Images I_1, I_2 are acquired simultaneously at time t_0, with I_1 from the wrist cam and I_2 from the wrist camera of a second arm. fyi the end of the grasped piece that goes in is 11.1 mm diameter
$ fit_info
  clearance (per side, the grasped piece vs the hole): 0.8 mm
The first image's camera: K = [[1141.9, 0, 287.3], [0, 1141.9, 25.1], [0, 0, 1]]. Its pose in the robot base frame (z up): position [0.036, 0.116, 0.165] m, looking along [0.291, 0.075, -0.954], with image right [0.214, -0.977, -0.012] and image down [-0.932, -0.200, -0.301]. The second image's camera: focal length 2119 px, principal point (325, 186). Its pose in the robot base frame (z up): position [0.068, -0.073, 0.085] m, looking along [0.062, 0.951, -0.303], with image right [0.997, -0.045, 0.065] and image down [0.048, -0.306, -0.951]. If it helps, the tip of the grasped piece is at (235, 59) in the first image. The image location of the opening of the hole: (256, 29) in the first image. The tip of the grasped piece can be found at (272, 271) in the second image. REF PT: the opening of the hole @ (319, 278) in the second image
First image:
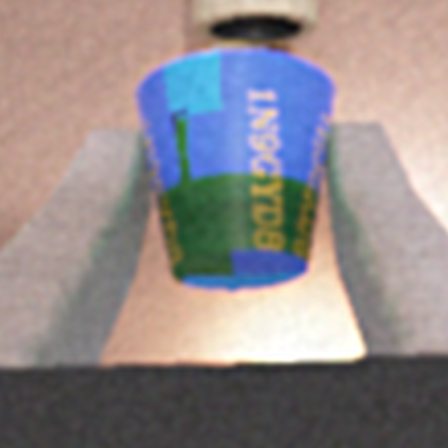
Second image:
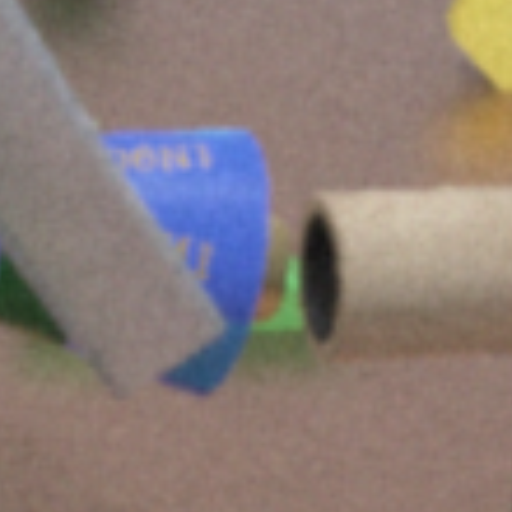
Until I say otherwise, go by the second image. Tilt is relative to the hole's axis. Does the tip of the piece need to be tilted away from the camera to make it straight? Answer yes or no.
no
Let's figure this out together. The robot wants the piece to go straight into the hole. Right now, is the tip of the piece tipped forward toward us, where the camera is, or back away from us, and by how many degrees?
Back away from us, 5 degrees.
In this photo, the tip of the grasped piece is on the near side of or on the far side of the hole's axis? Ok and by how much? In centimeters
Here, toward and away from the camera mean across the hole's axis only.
far side, 0.30 cm
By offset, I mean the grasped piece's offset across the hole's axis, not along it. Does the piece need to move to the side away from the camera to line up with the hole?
No
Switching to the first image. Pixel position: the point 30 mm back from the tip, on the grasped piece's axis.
(240, 265)
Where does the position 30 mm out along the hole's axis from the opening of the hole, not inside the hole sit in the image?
(261, 242)
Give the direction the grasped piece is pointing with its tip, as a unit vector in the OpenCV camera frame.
[-0.04, -0.87, 0.49]
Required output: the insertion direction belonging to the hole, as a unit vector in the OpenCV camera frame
[-0.03, -0.95, 0.30]
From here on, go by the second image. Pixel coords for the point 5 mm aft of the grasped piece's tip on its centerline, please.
(227, 264)
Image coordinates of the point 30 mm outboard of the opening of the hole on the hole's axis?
(30, 291)
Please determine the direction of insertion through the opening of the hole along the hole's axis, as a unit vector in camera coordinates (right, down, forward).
[0.96, -0.03, 0.29]
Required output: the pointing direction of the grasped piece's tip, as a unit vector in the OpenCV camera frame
[0.92, 0.16, 0.36]
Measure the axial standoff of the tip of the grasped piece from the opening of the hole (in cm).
0.42 cm
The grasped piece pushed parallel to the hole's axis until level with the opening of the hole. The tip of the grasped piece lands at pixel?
(310, 270)
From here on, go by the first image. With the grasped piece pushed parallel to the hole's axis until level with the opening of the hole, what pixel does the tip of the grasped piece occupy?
(234, 30)
